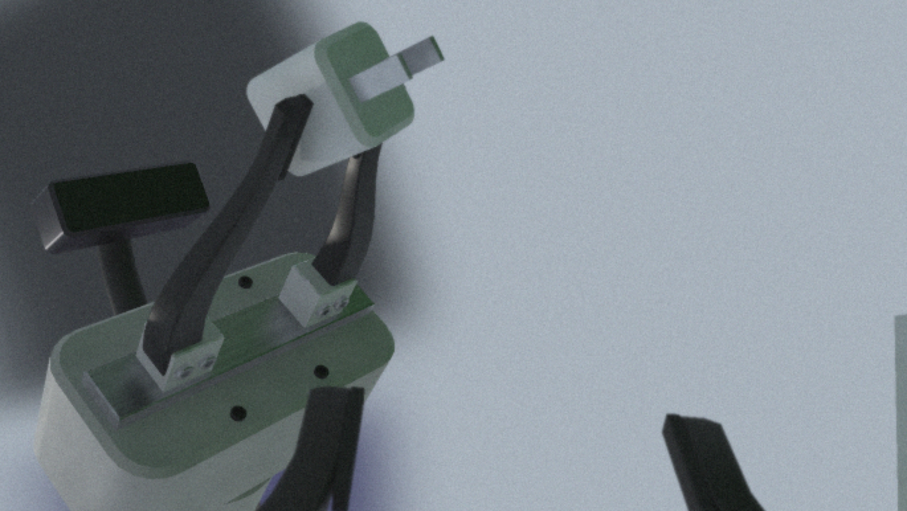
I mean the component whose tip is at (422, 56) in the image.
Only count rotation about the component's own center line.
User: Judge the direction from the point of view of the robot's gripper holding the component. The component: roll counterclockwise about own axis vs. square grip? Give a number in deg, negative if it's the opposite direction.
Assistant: -12
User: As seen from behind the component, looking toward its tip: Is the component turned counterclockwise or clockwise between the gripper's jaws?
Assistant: Clockwise
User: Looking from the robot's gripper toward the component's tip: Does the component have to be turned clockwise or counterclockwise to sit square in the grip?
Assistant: Counterclockwise
